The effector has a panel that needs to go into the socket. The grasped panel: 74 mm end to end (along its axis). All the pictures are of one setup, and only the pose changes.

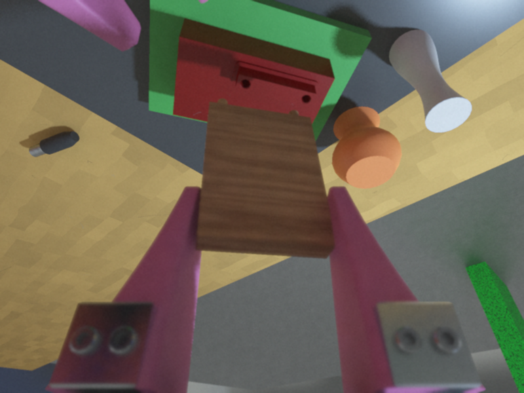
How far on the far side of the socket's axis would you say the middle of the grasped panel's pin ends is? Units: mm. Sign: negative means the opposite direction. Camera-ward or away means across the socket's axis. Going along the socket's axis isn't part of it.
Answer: -7.7
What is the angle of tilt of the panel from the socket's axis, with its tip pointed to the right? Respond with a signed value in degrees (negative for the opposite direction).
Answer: -2
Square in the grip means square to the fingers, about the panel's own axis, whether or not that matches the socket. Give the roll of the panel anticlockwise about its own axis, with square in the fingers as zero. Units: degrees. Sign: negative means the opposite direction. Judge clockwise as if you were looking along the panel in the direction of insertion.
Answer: -13
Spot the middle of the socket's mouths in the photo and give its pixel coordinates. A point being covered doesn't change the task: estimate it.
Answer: (276, 91)
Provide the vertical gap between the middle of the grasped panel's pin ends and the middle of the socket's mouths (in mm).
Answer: 23.2

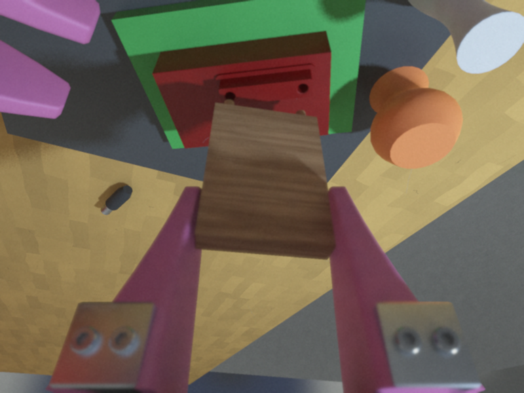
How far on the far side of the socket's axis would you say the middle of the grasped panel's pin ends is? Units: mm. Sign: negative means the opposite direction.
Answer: +5.6
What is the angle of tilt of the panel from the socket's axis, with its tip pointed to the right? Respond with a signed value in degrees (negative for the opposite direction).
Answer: 0
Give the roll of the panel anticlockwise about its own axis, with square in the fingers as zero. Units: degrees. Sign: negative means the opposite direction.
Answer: -10
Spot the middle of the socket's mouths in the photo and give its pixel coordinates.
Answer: (266, 92)
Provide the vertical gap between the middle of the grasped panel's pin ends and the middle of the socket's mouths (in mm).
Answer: 3.7

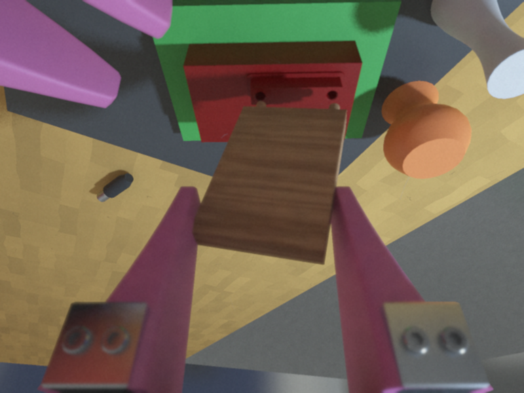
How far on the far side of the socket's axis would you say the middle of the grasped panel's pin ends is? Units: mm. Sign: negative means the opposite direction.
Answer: -0.1
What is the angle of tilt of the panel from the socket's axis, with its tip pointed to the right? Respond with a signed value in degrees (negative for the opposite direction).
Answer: +14
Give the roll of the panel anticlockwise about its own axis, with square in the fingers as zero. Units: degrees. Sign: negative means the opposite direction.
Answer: +9
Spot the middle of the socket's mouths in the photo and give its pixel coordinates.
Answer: (296, 96)
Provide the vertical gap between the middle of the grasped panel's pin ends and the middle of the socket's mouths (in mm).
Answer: 7.1

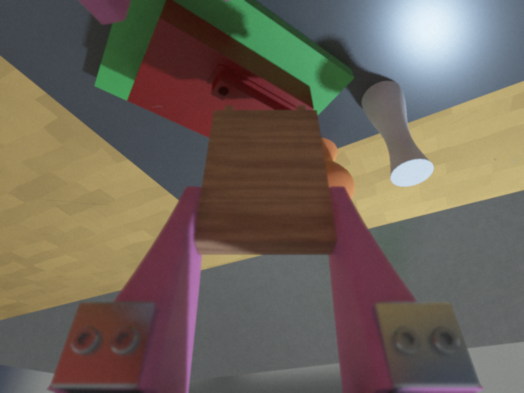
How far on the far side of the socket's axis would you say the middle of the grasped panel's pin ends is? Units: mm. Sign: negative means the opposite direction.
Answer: -3.8
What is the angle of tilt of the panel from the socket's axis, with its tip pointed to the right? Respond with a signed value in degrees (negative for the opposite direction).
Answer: +1
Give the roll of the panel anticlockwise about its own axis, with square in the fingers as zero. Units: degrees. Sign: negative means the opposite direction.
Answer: 0
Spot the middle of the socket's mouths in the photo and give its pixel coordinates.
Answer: (254, 108)
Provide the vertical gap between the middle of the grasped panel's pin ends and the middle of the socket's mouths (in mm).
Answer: 5.4

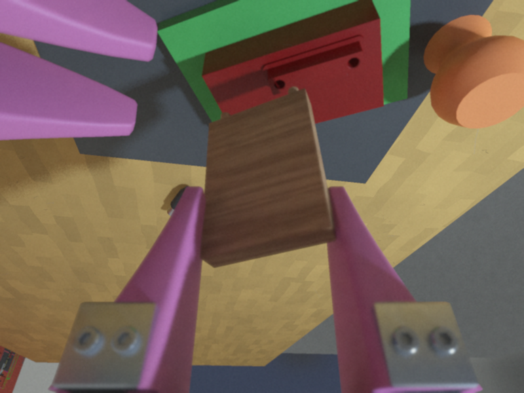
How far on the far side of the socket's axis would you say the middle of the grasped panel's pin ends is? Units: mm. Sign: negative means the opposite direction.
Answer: +5.9
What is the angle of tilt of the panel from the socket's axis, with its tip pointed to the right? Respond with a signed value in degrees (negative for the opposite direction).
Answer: -2
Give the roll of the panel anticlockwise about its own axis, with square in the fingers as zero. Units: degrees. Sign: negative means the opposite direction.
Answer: +22
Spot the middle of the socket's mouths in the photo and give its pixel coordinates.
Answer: (315, 74)
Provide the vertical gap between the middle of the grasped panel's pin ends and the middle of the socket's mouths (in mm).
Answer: 7.6

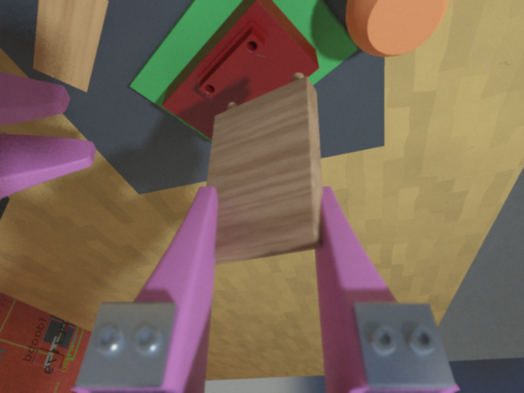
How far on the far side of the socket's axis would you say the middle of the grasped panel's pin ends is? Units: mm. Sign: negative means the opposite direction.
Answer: -9.2
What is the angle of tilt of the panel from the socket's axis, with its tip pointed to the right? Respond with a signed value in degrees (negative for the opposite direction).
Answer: 0
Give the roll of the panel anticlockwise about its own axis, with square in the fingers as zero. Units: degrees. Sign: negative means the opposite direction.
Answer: +31
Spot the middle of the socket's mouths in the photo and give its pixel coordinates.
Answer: (229, 69)
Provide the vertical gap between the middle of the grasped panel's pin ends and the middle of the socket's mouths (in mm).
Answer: 30.6

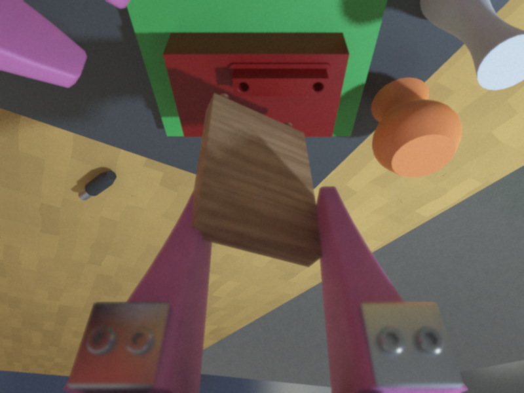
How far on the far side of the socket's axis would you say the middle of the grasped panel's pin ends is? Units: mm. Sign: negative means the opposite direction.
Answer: +10.6
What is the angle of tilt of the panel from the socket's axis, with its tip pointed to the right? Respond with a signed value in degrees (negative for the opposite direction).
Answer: -2
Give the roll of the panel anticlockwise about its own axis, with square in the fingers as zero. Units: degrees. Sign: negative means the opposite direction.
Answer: -29
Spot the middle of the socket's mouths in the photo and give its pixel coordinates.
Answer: (280, 87)
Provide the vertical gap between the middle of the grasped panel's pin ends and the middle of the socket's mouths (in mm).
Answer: 3.3

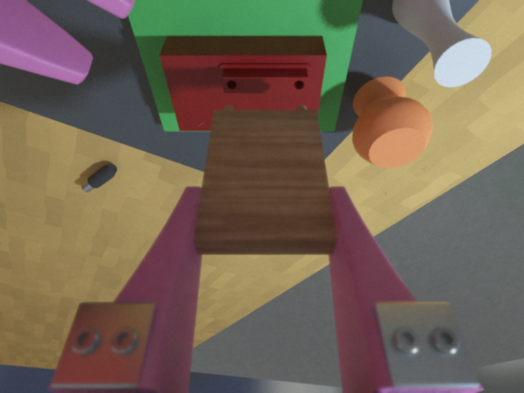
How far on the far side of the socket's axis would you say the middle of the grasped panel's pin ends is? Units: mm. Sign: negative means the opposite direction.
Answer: 0.0
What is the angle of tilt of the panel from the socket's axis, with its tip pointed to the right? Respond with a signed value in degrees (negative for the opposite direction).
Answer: 0
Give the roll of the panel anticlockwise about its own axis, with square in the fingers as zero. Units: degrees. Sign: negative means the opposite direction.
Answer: 0
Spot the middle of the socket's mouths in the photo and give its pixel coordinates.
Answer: (265, 85)
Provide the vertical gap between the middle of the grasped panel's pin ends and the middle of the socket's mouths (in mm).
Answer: 18.6
